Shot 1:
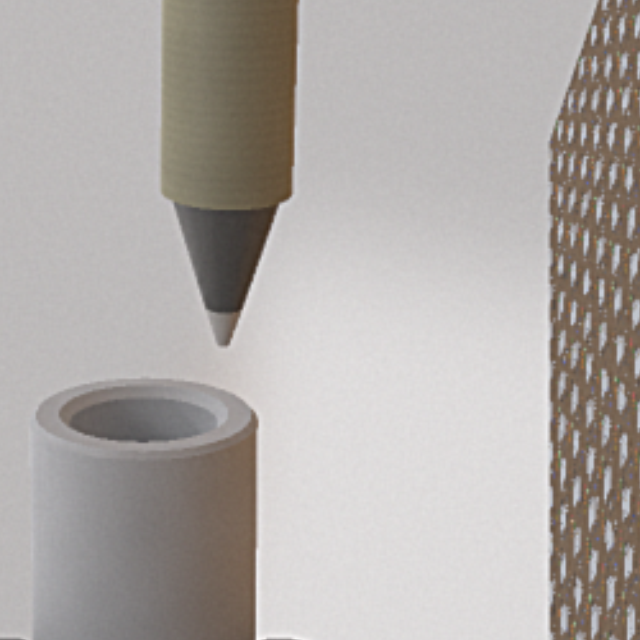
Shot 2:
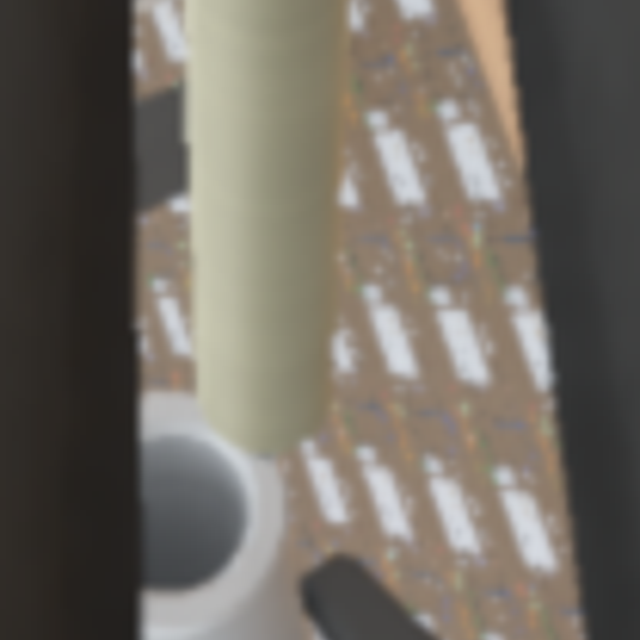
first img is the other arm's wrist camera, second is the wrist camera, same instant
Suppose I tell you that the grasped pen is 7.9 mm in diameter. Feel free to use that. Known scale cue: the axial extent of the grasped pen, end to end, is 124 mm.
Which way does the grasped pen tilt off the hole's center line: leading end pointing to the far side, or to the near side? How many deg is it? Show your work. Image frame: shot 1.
Leading end at [223, 344]
20 mm back along its center line: [229, 19]
If it were straight, that would be at [225, 16]
The difference has a component of 2.6 px to the near side
At about 1.54 px/mm, that's 2.6 / 1.54 = 1.7 mm
Its tail end leans asin(1.7 / 20) = 5° that way, so its leading end points to the far side
=> far side, 5 deg
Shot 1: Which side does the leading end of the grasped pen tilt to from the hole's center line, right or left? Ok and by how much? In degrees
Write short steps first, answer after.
Leading end at [223, 344]
20 mm back along its center line: [229, 19]
If it were straight, that would be at [225, 16]
The difference has a component of 3.6 px right
At about 17.15 px/mm, that's 3.6 / 17.15 = 0.2 mm
Its tail end leans asin(0.2 / 20) = 1° that way, so its leading end points left
=> left, 1 deg
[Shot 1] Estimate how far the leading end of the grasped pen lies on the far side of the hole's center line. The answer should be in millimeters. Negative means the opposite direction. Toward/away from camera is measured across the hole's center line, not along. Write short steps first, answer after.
Shot 1: leading end at [223, 344], hole at [143, 412]
Shot 2: leading end at [264, 459], hole at [170, 507]
Let g be the gap along the axis, d the offset away from shot 1's camera, and s the offset to the right in shot 1
s ≈ 4.9 mm
In shot 1 it looks 4.0 mm out along the axis: 0.94 g + 0.33 d - 0.01 s = 4.0
In shot 2 it looks 1.5 mm out along the axis: 0.44 g + 0.81 d + 0.37 s = 1.5
Solving: g = 5.5 mm, d = -3.4 mm
=> -3.4
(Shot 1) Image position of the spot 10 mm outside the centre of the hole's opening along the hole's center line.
[143, 259]
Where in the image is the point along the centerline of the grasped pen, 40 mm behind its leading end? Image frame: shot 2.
[267, 102]
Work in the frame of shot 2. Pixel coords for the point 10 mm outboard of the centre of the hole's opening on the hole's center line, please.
[158, 421]
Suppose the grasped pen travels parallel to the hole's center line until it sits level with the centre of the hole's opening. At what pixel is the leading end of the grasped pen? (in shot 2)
[269, 505]
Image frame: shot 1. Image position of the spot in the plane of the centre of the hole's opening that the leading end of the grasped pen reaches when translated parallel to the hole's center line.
[222, 431]
